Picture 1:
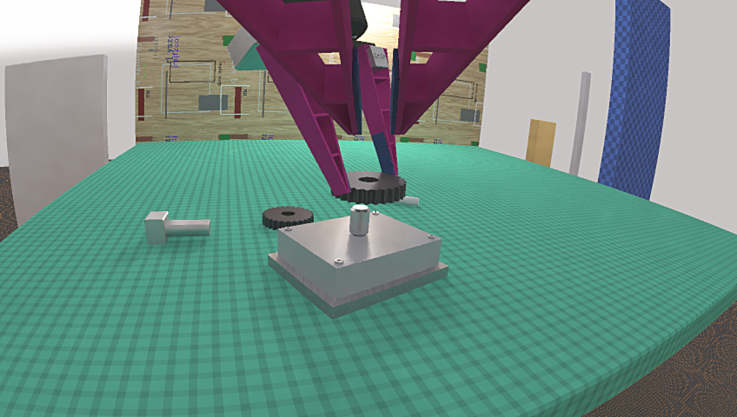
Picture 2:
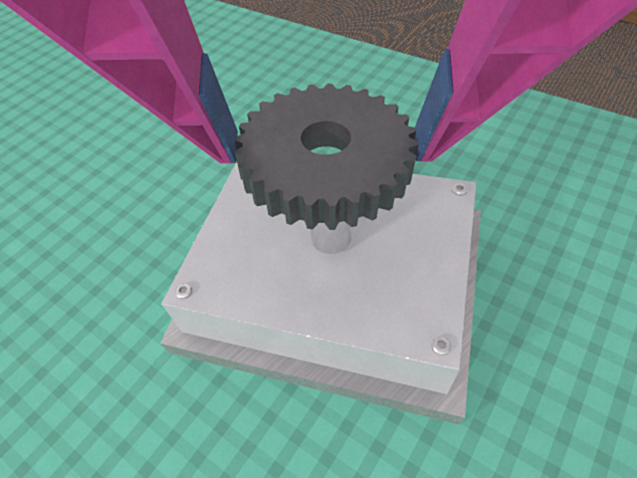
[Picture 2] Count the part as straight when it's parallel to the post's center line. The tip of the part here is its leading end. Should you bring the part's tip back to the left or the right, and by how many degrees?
The right, 3.0°
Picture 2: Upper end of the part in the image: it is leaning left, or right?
right
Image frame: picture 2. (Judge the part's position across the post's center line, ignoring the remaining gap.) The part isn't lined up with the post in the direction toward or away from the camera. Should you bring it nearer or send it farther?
Nearer
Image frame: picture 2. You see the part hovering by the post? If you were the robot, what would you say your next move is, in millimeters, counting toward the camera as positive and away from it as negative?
+5.2 mm
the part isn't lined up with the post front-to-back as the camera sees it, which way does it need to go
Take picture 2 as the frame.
forward, toward the camera
